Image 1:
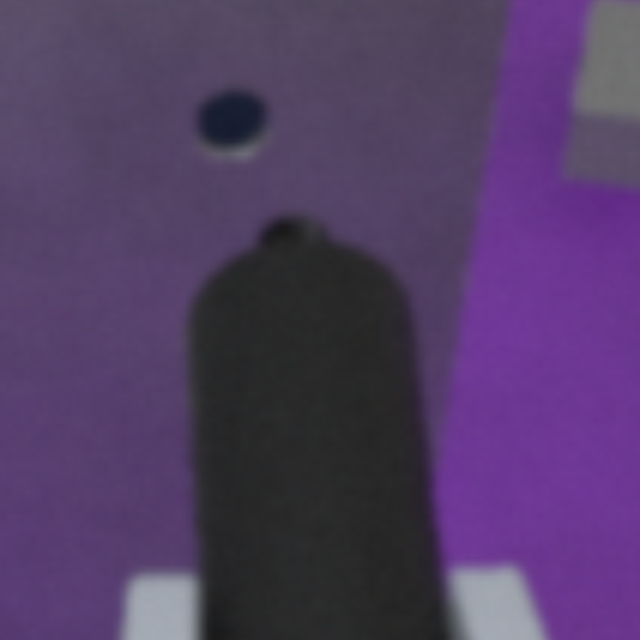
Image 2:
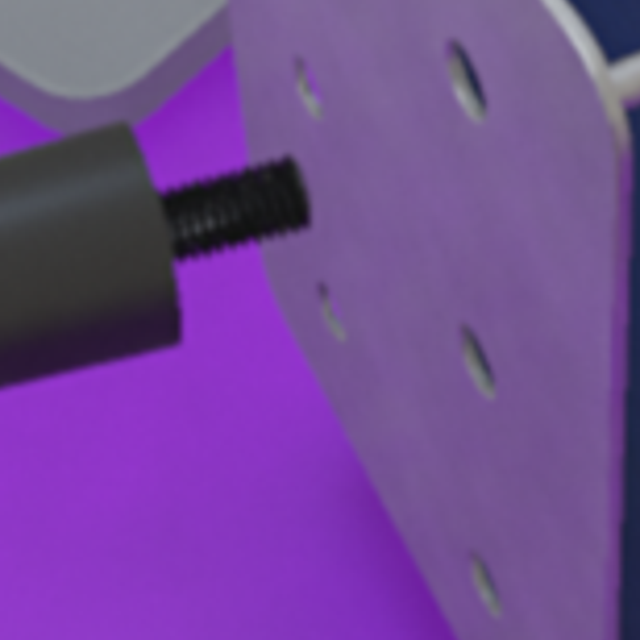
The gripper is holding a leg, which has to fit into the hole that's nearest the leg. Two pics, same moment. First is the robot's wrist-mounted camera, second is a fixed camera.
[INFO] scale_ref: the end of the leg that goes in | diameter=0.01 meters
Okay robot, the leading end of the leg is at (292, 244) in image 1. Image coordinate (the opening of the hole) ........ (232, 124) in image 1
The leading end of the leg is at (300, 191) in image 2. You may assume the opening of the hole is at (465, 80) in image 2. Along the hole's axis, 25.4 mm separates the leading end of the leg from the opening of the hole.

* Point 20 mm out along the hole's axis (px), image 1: (247, 209)
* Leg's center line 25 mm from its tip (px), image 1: (302, 362)
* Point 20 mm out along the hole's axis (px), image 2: (321, 136)
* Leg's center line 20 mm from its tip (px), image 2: (143, 234)
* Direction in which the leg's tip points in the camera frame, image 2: [0.94, -0.21, 0.26]
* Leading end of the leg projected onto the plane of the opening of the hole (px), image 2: (485, 118)
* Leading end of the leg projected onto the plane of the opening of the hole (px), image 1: (269, 133)
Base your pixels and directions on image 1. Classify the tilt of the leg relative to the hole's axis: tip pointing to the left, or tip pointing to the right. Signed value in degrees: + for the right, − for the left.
+4
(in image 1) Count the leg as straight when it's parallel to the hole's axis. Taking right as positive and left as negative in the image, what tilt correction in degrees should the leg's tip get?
-4°
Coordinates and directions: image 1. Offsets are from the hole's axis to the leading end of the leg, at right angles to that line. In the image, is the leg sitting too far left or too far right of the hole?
Right
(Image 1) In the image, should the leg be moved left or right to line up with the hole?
Left
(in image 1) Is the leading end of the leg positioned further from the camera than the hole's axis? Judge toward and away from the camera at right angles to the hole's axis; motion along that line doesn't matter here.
Yes
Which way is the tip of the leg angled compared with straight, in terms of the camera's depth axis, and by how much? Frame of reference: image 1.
Away from the camera, 5°
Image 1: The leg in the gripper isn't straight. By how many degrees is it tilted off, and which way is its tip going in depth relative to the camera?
5°, tip away from the camera
